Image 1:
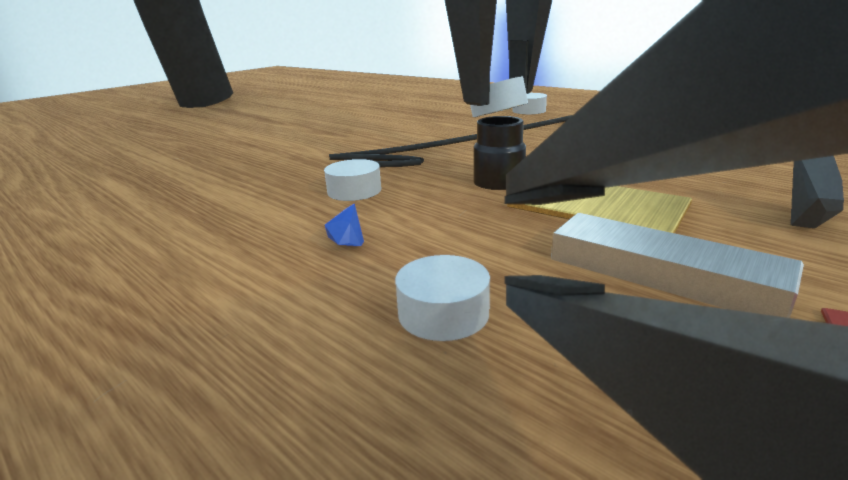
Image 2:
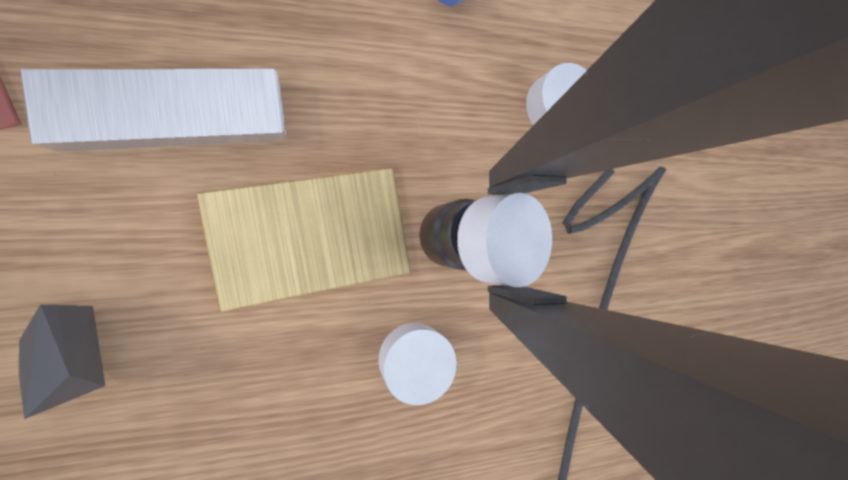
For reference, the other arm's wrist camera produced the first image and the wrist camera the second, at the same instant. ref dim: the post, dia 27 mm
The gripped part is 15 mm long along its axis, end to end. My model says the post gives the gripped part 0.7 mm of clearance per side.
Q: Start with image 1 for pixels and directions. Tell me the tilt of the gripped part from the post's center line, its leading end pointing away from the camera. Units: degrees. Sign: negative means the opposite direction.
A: -12
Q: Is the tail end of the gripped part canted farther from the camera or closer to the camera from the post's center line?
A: Farther
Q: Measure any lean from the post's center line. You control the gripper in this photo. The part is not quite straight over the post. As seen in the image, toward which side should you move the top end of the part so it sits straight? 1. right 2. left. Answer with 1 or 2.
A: 1
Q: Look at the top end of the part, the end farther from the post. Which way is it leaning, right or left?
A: Left
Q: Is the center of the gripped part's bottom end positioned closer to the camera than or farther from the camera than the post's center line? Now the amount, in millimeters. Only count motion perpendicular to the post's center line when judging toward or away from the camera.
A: Farther, 2.7 mm
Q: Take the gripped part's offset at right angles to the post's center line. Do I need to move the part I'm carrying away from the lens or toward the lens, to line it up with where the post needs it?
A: I need to move it toward the lens.
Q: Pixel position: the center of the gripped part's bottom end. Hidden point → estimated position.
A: (500,110)
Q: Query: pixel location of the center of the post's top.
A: (500,120)
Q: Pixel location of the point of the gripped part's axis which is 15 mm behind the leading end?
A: (494,84)
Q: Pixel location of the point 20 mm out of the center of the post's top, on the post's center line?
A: (501,85)
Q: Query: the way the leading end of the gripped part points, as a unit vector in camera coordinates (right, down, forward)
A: [0.24, 0.95, 0.20]
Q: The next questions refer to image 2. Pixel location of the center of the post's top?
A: (481,234)
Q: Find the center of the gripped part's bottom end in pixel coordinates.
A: (491,239)
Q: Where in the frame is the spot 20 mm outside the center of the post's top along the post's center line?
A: (505,233)
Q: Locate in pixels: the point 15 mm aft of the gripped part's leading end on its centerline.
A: (521,240)
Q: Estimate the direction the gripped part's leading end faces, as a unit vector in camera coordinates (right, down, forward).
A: [-0.55, -0.02, 0.84]
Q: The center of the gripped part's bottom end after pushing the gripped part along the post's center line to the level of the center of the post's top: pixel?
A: (485,239)
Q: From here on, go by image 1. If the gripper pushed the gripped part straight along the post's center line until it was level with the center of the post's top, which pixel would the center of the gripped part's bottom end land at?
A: (500,119)
